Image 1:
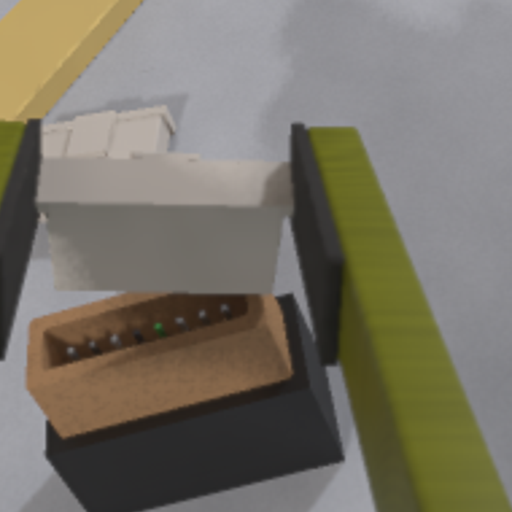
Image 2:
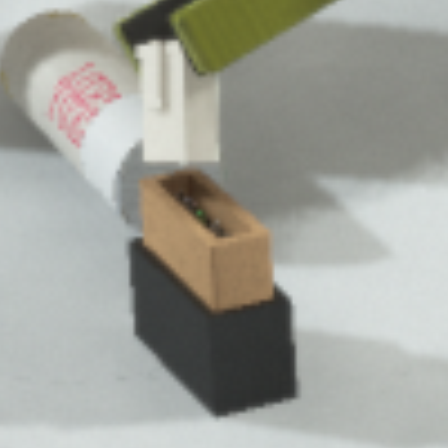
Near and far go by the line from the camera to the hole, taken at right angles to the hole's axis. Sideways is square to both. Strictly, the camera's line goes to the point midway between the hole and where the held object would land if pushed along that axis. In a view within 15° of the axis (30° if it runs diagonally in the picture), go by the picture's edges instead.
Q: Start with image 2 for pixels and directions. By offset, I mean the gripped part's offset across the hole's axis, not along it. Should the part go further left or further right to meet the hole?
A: right
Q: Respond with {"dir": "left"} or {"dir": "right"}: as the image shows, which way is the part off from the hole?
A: {"dir": "left"}
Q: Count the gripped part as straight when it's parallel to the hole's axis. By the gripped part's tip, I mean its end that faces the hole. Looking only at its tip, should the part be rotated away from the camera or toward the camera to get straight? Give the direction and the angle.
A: Away from the camera, 22°
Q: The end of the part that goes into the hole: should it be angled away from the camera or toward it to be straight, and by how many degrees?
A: Away from the camera, 22°
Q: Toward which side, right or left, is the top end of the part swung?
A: right
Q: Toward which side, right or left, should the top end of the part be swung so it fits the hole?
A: left
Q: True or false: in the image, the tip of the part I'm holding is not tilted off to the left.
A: False
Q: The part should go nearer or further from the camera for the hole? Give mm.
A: Nearer, 4.3 mm.
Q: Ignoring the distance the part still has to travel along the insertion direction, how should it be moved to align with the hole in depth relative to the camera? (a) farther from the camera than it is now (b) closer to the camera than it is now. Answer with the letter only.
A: b
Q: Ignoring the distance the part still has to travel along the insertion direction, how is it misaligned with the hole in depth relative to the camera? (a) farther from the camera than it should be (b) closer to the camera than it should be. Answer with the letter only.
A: a
